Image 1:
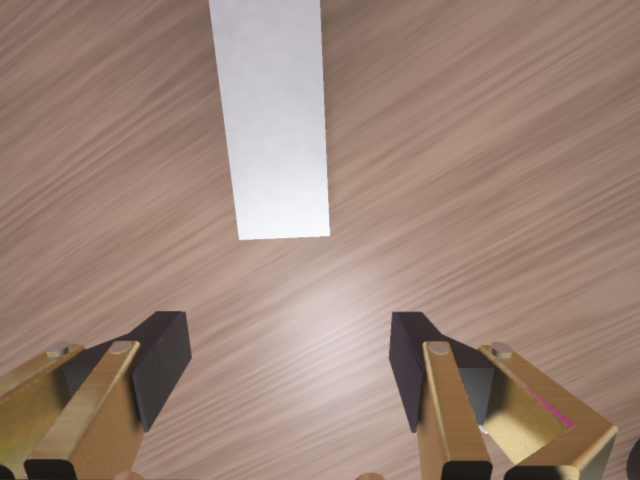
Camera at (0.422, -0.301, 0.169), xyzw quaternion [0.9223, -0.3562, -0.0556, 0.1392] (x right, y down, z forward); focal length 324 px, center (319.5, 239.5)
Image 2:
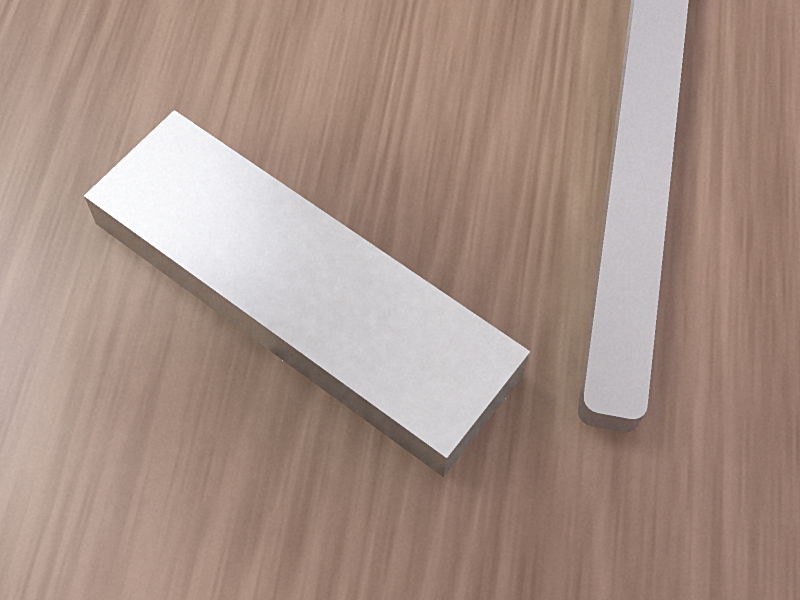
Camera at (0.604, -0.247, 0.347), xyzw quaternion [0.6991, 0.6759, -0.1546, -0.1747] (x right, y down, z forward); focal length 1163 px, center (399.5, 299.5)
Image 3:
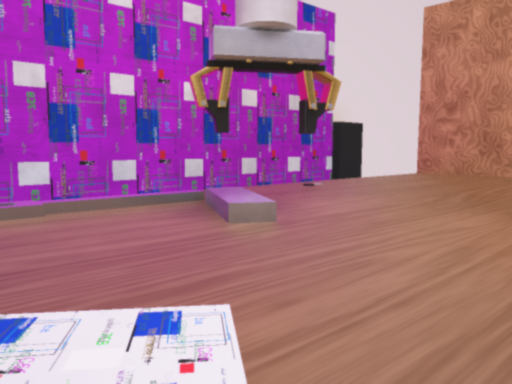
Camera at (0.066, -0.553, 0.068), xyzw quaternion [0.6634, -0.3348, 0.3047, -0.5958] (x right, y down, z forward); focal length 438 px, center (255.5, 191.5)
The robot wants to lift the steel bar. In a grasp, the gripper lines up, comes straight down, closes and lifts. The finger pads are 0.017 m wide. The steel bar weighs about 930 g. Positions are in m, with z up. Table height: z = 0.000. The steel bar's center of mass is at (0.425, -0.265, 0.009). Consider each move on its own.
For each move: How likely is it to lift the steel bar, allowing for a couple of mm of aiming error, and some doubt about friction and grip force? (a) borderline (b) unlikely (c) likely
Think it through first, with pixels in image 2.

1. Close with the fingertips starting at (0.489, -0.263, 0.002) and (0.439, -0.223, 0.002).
Open fingertips: (308, 477) and (430, 327)
Their height above the table: 0.002 m
Way in: a finger hits the steel bar at (413, 290).
Answer: b

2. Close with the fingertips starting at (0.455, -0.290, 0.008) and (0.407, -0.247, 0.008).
Open fingertips: (224, 369) and (357, 236)
Their height above the table: 0.008 m
Way in: clear.
The fingers overlap it by 0.010 m from their tips.
Width at the pads: 0.043 m
Once gripped, the pads press on it head-on.
Weight: about 930 g
Center of mass: (302, 284), 0.002 m horizontally from the middle of where it's gripped
The pads can hold that.
Answer: c

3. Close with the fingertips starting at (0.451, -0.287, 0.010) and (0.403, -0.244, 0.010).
Open fingertips: (230, 355) and (363, 223)
Their height above the table: 0.010 m
Way in: clear.
The fingers overlap it by 0.008 m from their tips.
Width at the pads: 0.044 m
Once gripped, the pads press on it head-on.
Weight: about 930 g
Center of mass: (302, 284), 0.001 m horizontally from the middle of where it's gripped
The pads can hold that.
Answer: c
